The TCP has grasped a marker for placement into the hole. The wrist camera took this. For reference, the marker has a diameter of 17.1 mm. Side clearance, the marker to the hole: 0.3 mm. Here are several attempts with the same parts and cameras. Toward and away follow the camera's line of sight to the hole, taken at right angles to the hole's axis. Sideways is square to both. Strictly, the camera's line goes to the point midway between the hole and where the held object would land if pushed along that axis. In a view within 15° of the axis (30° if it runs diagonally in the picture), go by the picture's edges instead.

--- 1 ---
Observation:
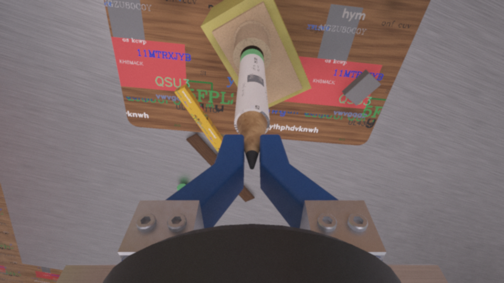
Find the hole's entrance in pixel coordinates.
(252, 57)

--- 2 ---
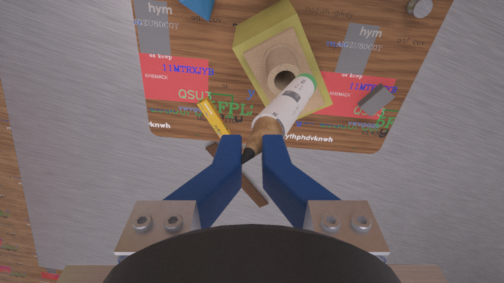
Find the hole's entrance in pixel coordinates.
(285, 80)

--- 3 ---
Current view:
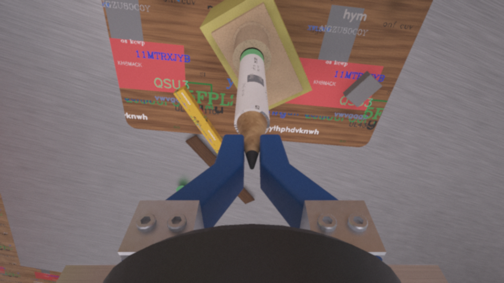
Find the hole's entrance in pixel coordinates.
(251, 59)

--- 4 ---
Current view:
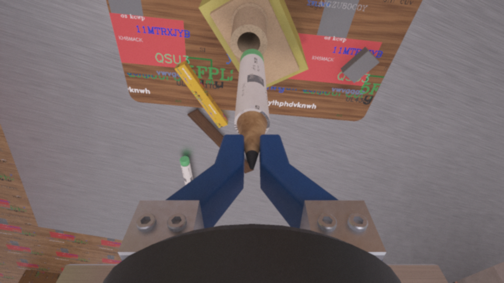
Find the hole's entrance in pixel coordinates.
(248, 43)

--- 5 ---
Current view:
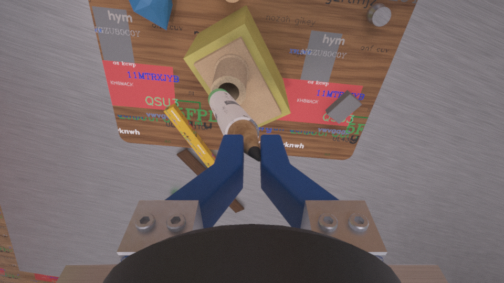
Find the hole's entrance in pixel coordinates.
(228, 92)

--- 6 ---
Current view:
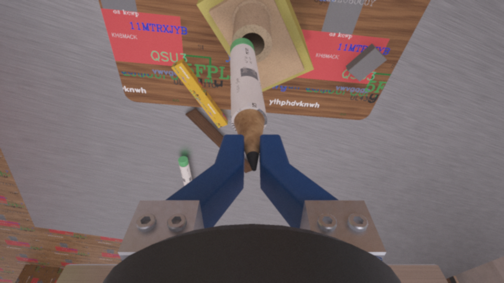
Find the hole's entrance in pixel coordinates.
(252, 44)
